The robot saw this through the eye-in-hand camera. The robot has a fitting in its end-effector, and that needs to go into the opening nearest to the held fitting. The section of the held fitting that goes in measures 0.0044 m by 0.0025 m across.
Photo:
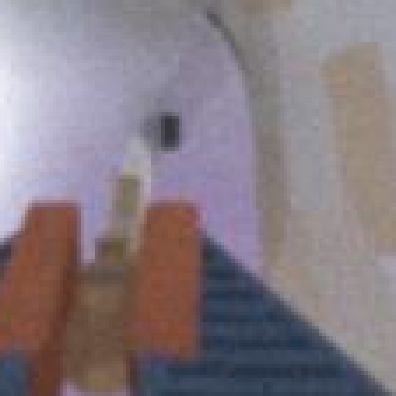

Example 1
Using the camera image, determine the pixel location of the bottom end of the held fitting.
(142, 153)

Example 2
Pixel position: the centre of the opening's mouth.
(169, 132)

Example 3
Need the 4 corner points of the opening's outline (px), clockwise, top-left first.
(158, 114), (179, 113), (181, 149), (160, 150)

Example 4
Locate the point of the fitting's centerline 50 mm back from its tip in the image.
(108, 311)

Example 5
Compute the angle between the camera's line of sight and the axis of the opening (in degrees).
21°

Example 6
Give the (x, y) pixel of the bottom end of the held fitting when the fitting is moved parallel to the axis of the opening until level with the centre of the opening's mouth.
(142, 152)

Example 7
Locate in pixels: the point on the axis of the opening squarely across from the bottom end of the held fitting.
(169, 133)

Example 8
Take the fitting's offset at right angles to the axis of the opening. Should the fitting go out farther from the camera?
No

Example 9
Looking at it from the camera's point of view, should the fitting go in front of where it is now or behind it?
front

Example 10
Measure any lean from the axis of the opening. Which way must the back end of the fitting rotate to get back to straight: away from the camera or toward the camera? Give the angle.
Away from the camera, 6°

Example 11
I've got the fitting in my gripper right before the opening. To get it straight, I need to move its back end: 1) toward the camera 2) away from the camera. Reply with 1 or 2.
2

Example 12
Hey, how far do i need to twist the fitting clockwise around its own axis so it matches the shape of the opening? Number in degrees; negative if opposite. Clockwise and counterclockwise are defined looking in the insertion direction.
-2
